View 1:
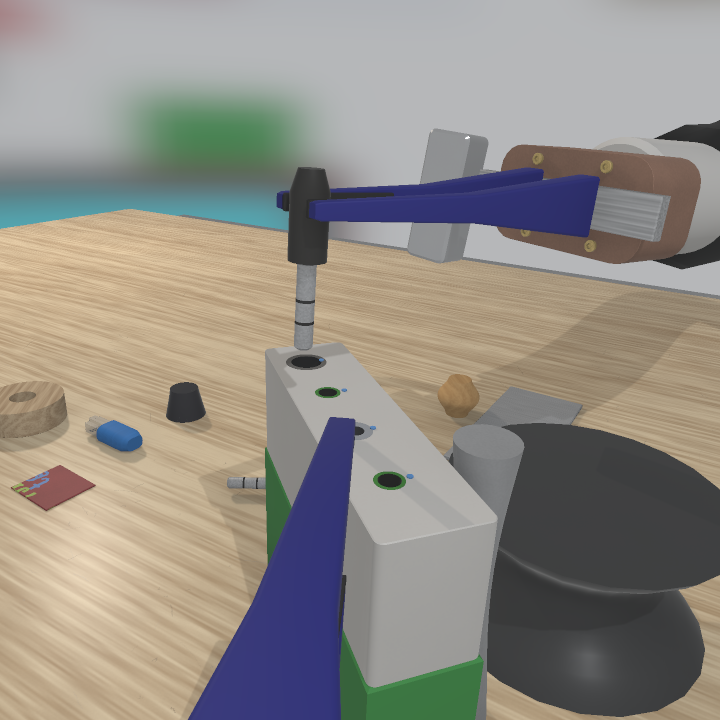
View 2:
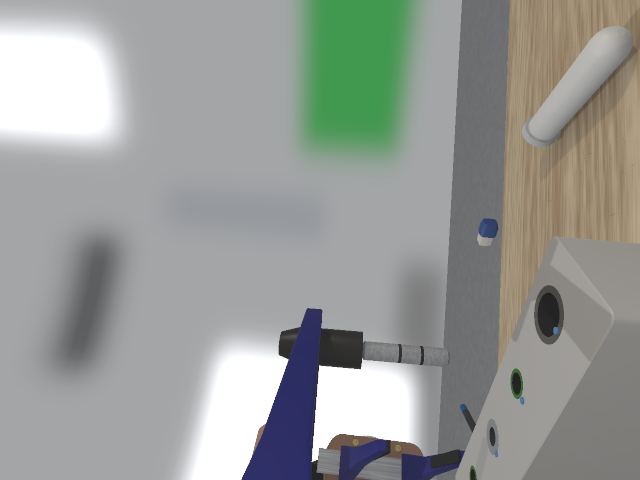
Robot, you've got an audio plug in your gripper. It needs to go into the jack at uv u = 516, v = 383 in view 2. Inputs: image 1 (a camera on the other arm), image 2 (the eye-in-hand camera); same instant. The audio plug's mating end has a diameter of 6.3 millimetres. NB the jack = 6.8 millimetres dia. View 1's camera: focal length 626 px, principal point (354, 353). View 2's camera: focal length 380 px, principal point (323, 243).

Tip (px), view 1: (303, 348)
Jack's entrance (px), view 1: (327, 392)
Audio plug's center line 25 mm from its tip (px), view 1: (306, 275)
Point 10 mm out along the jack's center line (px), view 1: (328, 366)
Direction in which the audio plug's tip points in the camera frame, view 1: [-0.07, 0.93, 0.35]
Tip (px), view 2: (448, 357)
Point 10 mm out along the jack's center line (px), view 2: (483, 379)
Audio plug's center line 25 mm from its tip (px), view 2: (375, 351)
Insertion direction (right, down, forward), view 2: [0.99, 0.09, -0.10]
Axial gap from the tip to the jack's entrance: 19.0 mm
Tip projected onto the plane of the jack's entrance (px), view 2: (505, 364)
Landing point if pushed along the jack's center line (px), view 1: (302, 399)

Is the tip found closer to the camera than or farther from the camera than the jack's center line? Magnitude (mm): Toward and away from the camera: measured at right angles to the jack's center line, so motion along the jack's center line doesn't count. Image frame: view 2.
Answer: 8.6 mm farther

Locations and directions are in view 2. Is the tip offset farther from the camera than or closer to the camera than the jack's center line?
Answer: Farther

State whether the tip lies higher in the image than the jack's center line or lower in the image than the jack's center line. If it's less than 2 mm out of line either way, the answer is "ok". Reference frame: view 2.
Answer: Higher

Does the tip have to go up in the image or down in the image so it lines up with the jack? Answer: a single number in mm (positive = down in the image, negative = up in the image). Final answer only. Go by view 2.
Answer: 5.6

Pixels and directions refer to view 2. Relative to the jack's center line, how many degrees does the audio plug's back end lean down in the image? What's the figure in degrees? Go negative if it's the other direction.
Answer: 1.6

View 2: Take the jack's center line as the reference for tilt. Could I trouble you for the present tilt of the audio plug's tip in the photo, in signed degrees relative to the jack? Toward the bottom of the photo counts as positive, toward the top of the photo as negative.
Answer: -1.6°

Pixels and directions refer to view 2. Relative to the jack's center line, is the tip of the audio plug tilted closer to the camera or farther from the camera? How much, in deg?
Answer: 2.1 degrees farther

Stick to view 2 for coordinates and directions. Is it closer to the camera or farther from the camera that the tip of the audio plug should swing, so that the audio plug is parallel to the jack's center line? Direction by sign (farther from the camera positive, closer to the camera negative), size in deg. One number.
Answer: -2.1

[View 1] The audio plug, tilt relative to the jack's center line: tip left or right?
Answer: Left

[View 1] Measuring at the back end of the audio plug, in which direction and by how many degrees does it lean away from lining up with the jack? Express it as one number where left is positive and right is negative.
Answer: -2.3°
